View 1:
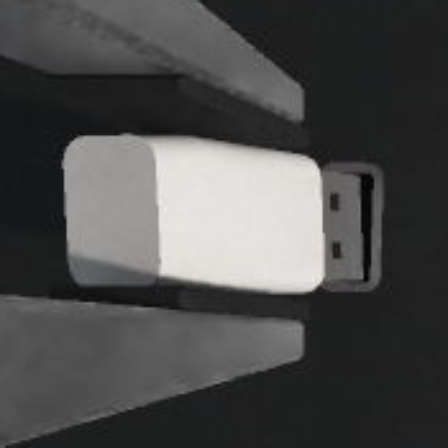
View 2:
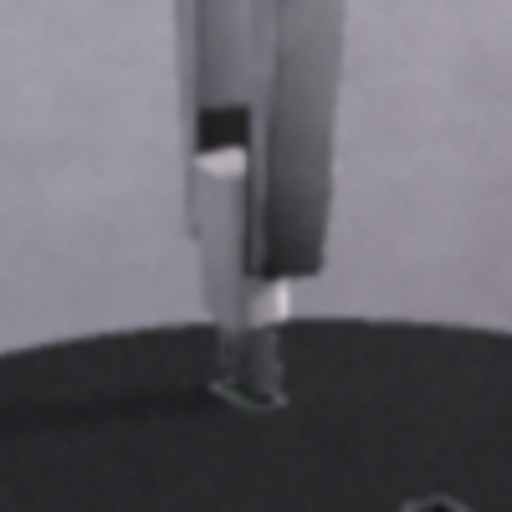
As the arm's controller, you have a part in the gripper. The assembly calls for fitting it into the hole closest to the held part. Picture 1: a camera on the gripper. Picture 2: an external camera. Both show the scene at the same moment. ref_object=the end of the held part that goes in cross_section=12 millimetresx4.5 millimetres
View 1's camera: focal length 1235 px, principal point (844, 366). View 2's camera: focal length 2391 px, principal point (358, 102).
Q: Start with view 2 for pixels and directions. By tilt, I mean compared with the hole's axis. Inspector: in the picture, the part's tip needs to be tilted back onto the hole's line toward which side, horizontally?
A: Left
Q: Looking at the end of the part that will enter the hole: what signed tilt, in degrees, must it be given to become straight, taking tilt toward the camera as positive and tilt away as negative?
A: 7°
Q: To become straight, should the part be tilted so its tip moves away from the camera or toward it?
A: It should be tilted so its tip moves toward the camera.
